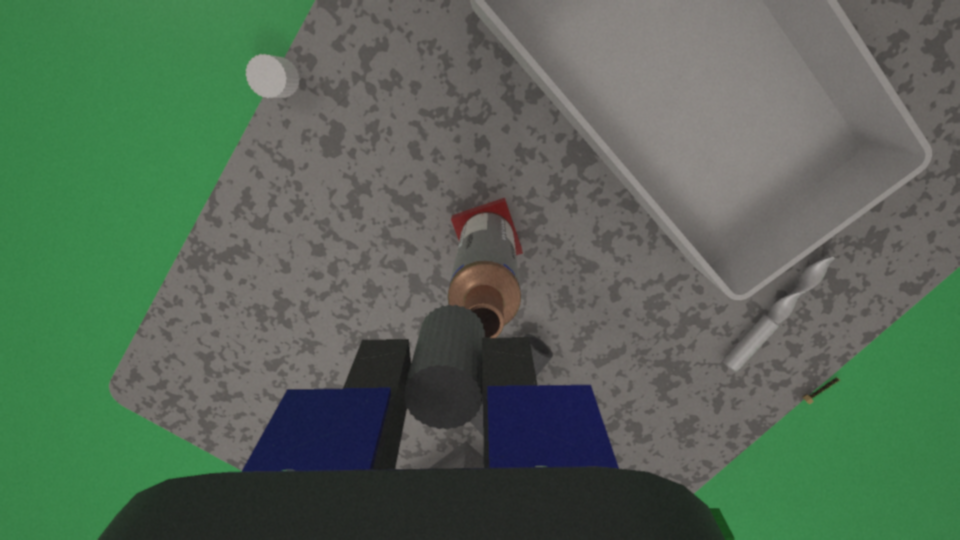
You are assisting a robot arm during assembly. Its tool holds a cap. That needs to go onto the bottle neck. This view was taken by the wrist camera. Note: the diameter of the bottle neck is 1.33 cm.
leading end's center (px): [452, 332]
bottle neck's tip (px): [483, 323]
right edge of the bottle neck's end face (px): [503, 325]
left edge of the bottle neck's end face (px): [462, 321]
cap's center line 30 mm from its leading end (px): [442, 397]
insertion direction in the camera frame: [0.03, -0.34, 0.94]
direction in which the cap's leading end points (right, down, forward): [0.03, -0.39, 0.92]
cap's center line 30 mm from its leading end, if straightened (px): [442, 392]
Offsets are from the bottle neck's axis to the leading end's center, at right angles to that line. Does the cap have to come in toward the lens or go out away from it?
out
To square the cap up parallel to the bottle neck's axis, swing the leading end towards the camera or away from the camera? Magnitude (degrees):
away, 3°
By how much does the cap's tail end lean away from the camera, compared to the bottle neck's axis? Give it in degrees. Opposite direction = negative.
3
